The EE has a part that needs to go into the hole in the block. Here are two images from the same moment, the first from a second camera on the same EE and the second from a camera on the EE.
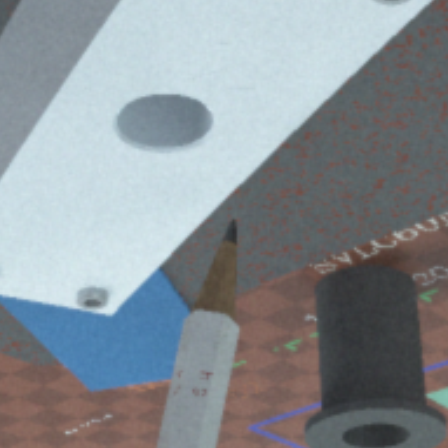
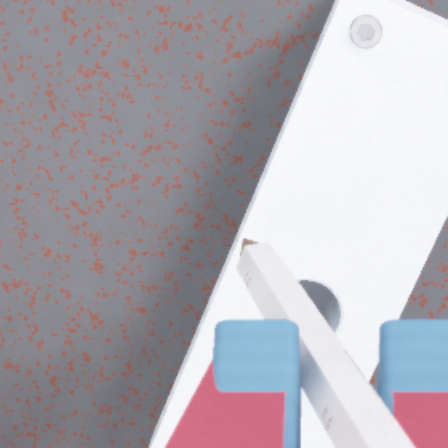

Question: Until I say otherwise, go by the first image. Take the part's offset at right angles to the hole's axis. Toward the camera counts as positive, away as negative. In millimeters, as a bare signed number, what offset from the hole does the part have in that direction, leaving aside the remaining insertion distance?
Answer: -14.7
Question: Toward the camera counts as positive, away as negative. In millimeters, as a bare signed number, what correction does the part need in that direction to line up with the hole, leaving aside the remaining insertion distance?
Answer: 14.7
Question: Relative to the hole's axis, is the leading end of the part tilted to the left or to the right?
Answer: right
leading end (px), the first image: x=233, y=220
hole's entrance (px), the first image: x=165, y=124
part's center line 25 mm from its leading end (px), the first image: x=198, y=389
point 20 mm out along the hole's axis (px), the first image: x=167, y=263
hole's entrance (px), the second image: x=305, y=315
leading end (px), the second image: x=244, y=240
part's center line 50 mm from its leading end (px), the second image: x=301, y=331
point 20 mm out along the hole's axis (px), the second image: x=301, y=353
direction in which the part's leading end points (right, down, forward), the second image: [-0.21, -0.31, 0.93]
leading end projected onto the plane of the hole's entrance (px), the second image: x=246, y=232
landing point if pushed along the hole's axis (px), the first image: x=232, y=186
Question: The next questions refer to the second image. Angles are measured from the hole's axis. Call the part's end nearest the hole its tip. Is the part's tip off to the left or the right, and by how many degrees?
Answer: The left, 12°
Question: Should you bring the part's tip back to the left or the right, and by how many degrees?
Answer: The right, 12°
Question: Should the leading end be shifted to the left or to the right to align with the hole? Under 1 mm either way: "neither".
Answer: right
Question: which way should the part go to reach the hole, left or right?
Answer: right
